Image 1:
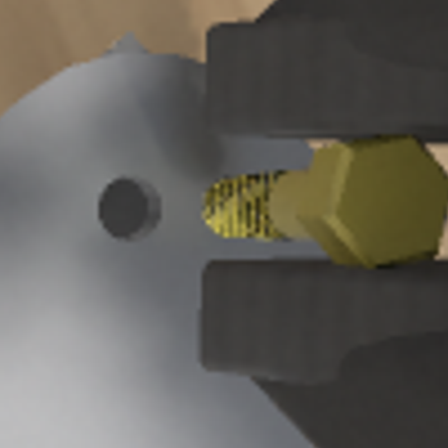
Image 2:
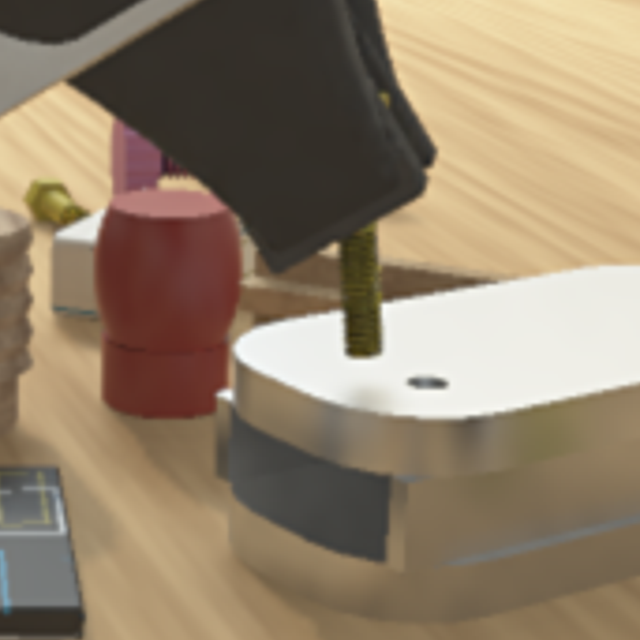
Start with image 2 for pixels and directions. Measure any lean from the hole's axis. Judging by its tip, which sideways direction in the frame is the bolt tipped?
Right
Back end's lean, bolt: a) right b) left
b
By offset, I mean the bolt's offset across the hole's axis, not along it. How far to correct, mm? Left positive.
-7.7 mm
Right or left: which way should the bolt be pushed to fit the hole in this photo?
It should be pushed to the right.
